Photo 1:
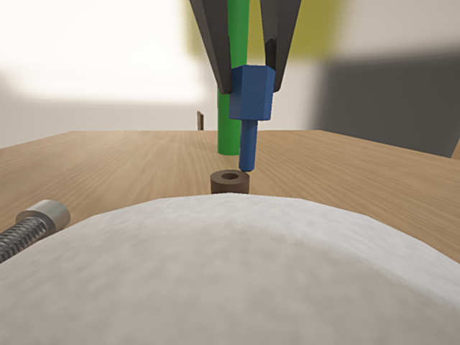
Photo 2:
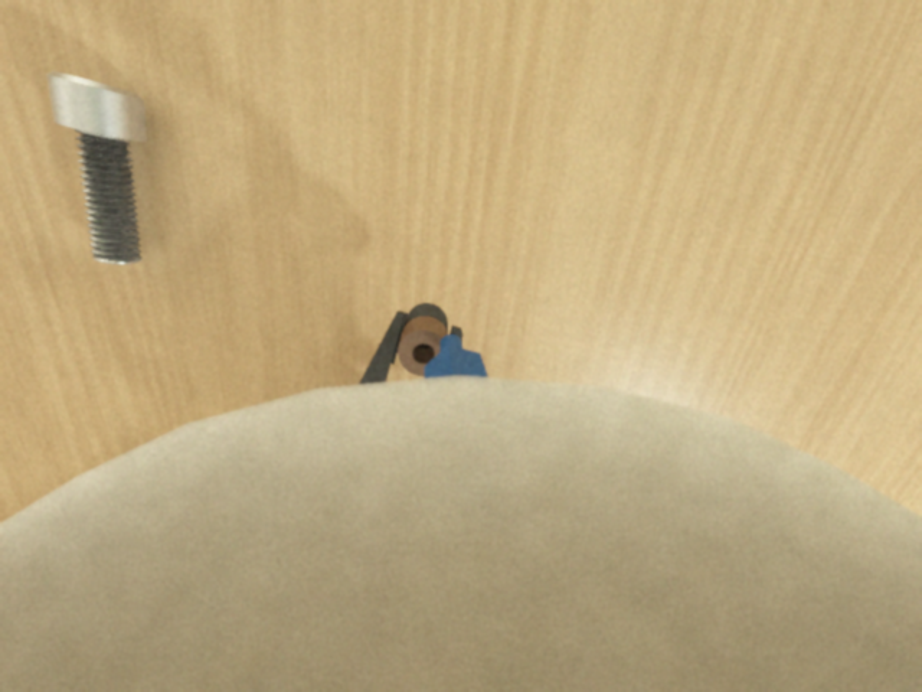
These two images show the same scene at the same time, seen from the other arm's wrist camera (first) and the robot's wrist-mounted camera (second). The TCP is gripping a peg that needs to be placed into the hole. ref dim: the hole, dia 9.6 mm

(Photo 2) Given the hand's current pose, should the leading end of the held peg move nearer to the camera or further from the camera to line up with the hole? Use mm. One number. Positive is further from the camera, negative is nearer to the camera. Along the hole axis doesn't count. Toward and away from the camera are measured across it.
5.5
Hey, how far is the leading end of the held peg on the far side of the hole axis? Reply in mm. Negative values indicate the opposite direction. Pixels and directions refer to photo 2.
-5.5
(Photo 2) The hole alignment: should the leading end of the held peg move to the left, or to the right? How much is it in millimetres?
11.1 mm left
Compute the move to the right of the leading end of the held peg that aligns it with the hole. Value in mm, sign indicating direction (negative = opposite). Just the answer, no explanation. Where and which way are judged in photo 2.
-11.1
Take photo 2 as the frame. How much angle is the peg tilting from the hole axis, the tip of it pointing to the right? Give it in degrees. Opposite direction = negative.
-2
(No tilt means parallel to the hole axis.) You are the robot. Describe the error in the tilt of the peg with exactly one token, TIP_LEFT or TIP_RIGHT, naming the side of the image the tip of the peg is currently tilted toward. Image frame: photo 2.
TIP_LEFT
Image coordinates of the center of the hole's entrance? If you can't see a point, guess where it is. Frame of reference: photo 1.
[229, 176]
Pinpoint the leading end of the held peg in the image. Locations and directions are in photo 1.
[246, 170]
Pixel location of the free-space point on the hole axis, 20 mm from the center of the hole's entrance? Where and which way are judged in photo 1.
[229, 139]
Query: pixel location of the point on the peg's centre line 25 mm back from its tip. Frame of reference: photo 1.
[249, 126]
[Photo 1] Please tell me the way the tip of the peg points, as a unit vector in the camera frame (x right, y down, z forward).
[-0.04, 0.95, 0.31]
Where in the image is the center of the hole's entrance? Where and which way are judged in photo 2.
[423, 354]
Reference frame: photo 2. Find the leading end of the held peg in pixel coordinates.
[450, 343]
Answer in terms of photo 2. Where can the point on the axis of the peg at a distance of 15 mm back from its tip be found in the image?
[453, 357]
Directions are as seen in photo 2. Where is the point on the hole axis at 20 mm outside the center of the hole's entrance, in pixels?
[421, 376]
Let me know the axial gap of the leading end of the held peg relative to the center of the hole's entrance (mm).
0.3
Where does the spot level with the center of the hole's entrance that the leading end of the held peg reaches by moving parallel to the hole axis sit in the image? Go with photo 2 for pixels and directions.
[450, 342]
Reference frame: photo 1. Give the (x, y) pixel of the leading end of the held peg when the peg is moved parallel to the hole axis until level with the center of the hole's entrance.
[246, 171]
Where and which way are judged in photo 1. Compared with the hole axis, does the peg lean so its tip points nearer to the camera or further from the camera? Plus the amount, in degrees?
2° nearer
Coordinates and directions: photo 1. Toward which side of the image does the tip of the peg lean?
Left
